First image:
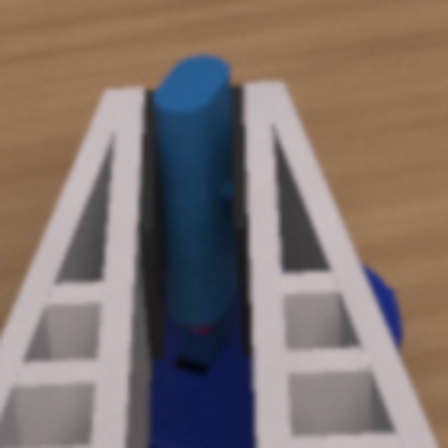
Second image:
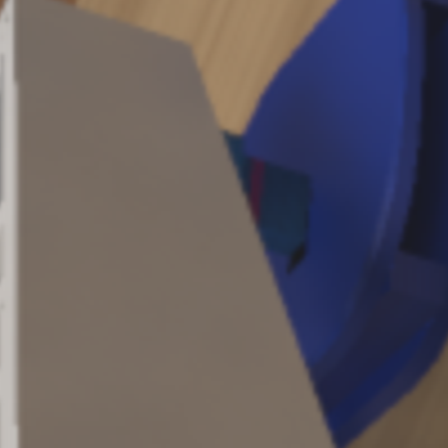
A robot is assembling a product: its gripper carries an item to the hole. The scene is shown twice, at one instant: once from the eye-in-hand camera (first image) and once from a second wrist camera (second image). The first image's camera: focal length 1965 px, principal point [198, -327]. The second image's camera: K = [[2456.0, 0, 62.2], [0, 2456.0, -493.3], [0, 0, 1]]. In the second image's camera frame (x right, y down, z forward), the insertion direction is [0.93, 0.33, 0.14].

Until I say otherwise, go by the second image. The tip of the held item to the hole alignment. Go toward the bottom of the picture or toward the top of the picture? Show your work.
Leading end at [300, 216], hole at [299, 231]
Gap along the axis ≈ 0.1 mm
Pushed straight in, it lands at [302, 216]
Its miss has a component of 14.5 px toward the top of the picture
Scale that way ≈ 13.89 px/mm
Offset = 14.5 / 13.89 = 1.0 mm
Final answer: down
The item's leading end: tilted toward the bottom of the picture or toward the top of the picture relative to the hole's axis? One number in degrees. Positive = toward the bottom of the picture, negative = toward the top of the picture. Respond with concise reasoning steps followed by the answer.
Leading end at [300, 216]
10 mm back along its center line: [176, 176]
If it were straight, that would be at [176, 176]
The difference has a component of 0.4 px toward the top of the picture
At about 13.97 px/mm, that's 0.4 / 13.97 = 0.0 mm
Its back end leans asin(0.0 / 10) = 0° that way
Final answer: 0
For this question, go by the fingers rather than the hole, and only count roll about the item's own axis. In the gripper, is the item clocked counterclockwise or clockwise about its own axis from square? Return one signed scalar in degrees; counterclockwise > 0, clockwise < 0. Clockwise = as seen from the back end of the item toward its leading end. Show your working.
Across its leading end, its midline runs from [297, 249] to [303, 184]
Square in the fingers, that would run from [304, 239] to [297, 193]
So it's rolled about 25° clockwise
Final answer: -25
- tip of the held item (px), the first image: [208, 344]
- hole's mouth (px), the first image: [200, 351]
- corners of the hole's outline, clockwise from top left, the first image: [197, 327], [230, 336], [204, 376], [171, 367]
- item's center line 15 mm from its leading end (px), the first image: [200, 215]
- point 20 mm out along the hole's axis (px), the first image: [188, 177]
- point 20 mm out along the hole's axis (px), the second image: [47, 151]
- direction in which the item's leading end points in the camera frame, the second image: [0.93, 0.34, 0.14]
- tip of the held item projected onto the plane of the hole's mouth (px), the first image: [208, 345]
